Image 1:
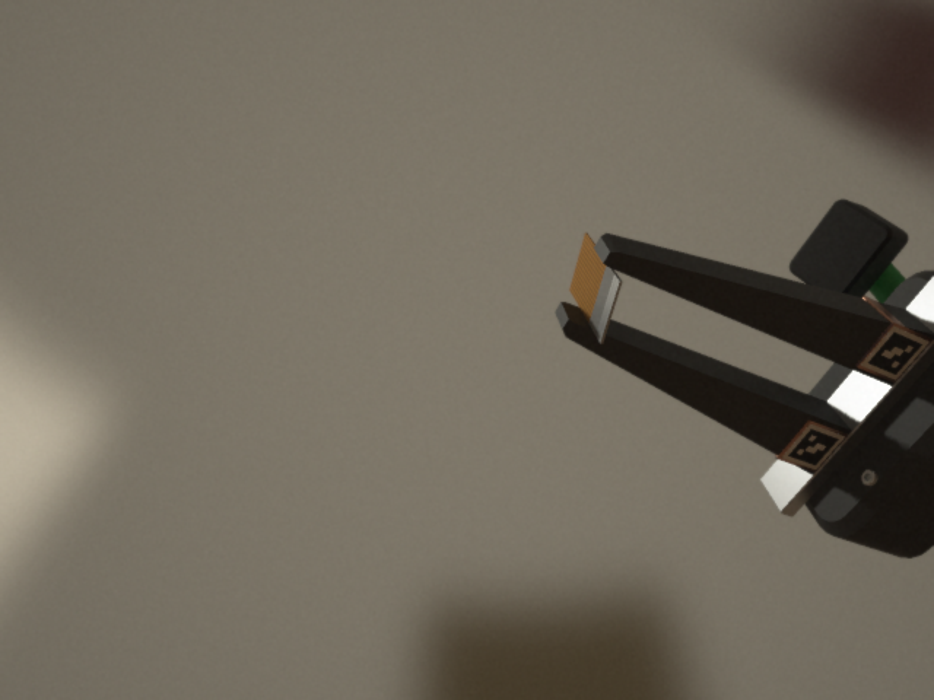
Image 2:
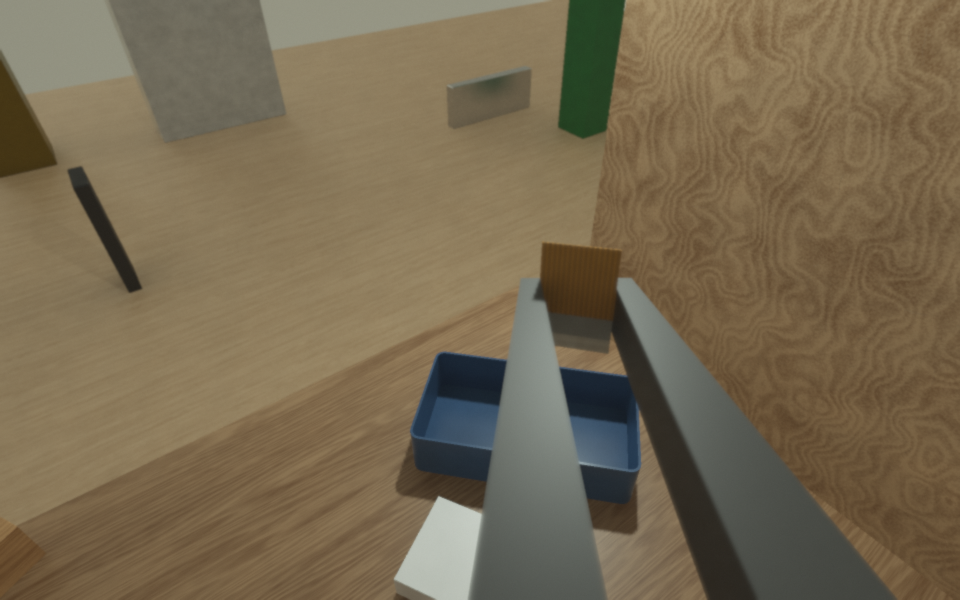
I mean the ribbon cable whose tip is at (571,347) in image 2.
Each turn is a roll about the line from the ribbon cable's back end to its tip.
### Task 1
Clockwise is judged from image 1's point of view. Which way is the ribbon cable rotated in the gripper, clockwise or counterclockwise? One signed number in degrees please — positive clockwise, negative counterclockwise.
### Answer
-16

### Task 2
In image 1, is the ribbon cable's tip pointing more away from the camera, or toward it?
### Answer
Toward

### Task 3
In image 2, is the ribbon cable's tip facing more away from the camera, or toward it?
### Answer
Away
